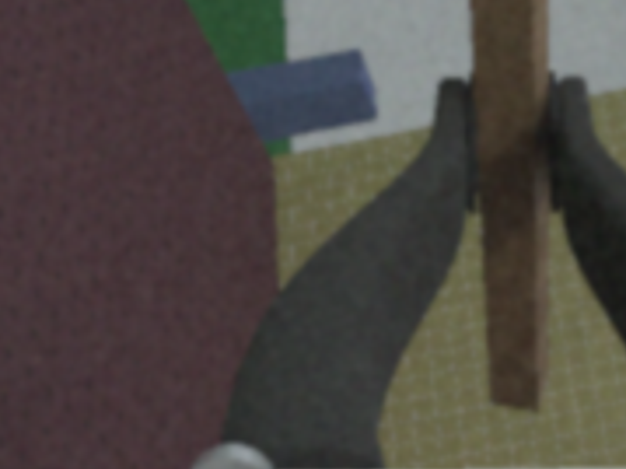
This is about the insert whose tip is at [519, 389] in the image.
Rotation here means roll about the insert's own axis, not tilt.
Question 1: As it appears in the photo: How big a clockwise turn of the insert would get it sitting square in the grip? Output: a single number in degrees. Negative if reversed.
-15
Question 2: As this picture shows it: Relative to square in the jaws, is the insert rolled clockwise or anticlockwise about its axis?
clockwise
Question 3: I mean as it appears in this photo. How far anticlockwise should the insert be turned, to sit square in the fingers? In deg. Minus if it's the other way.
15
